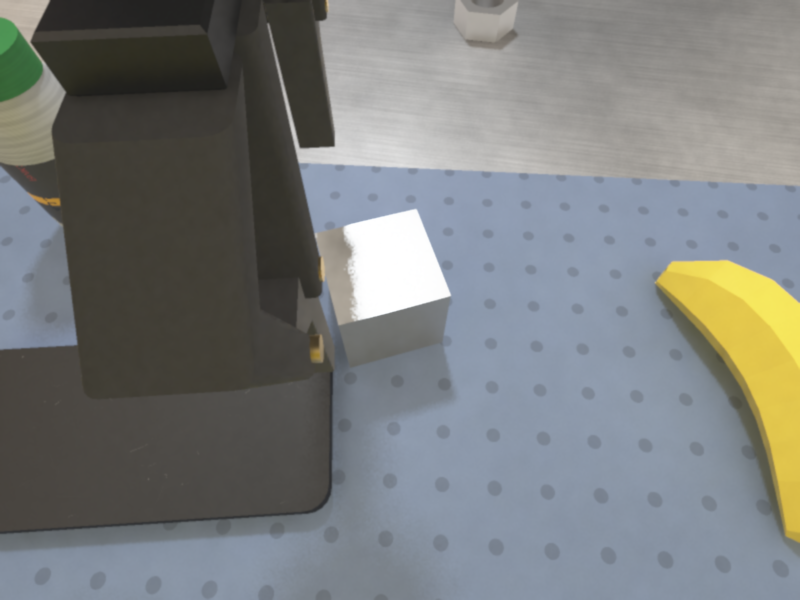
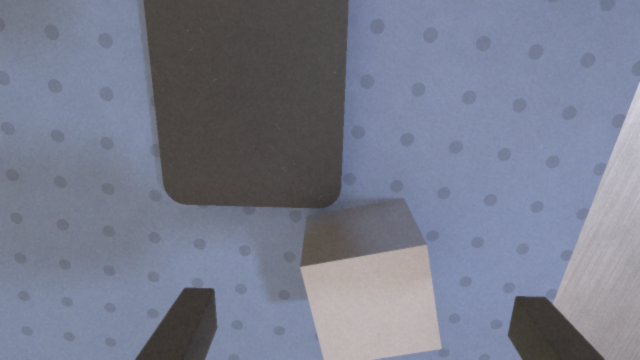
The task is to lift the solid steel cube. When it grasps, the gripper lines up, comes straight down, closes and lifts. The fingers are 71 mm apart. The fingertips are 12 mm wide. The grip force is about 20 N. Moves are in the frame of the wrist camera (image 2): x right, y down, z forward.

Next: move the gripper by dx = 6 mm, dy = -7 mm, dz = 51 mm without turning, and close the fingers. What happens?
It's held firmly, and lifts cleanly.

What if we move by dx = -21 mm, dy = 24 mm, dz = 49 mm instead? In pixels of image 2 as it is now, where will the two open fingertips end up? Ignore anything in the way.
(192, 333) and (389, 339)

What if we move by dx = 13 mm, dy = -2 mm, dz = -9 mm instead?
(266, 312) and (592, 321)

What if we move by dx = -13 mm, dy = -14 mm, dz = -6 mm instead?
(154, 255) and (466, 263)

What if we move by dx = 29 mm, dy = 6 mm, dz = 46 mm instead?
(330, 285) and (532, 290)

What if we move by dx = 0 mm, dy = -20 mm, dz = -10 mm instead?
(204, 229) and (532, 237)
